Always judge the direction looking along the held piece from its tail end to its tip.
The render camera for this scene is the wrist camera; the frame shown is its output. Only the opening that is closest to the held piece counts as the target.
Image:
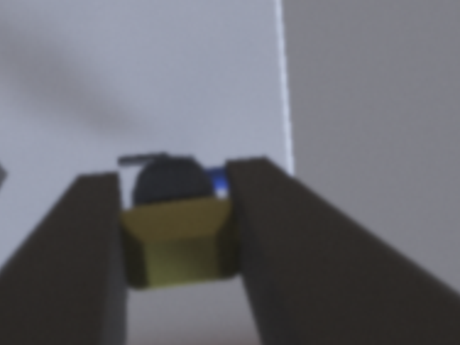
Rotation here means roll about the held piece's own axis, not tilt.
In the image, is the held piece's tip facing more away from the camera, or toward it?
Away
